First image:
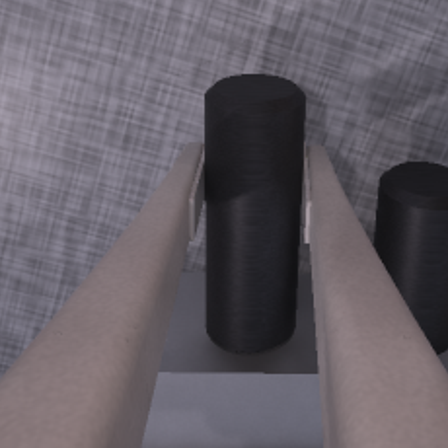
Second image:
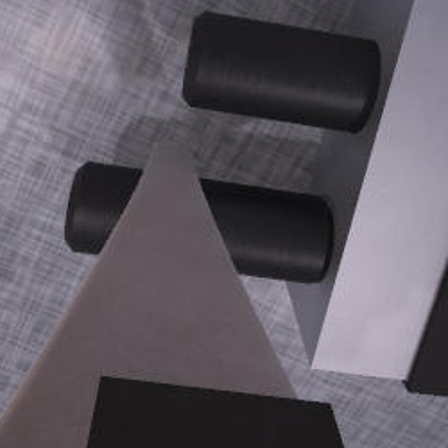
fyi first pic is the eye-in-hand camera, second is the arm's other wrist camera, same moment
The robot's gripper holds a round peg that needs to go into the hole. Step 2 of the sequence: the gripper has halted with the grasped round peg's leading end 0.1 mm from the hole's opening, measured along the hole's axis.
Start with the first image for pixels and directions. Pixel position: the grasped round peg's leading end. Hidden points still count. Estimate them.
(251, 326)
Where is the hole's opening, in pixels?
(251, 322)
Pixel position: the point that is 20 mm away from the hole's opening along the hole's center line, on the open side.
(252, 251)
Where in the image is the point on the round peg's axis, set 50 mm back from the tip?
(254, 133)
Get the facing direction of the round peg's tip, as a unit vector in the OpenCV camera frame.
[-0.04, 0.95, 0.31]
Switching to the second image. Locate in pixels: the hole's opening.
(321, 237)
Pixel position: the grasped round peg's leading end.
(321, 240)
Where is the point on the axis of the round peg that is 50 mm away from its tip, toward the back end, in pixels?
(117, 211)
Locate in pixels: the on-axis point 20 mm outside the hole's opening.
(241, 226)
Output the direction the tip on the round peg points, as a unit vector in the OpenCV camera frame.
[0.98, 0.15, 0.08]
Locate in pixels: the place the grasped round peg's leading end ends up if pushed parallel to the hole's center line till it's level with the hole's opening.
(322, 240)
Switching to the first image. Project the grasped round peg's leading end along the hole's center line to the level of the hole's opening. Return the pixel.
(251, 327)
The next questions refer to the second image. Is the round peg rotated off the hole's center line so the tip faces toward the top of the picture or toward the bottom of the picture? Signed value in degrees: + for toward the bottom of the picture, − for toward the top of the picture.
0
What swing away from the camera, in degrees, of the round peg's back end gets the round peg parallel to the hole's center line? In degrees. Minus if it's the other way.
0
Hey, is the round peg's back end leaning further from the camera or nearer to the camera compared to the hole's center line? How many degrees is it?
0 degrees
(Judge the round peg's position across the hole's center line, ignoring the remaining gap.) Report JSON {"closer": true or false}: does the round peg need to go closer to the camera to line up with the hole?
{"closer": false}
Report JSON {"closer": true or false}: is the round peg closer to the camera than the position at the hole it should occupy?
{"closer": true}
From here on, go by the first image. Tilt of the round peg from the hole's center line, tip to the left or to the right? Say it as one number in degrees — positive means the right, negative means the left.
0
